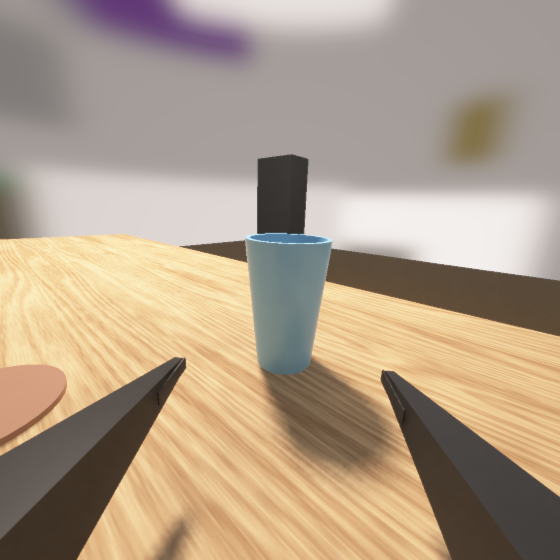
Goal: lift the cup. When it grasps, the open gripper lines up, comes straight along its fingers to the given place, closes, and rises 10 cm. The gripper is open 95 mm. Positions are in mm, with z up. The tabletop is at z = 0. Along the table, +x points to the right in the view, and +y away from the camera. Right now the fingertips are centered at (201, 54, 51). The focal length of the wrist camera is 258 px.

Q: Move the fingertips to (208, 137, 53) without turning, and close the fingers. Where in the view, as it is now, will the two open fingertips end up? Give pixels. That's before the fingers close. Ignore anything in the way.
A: (229, 300) and (349, 306)

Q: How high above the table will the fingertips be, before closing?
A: 53 mm

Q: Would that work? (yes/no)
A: yes
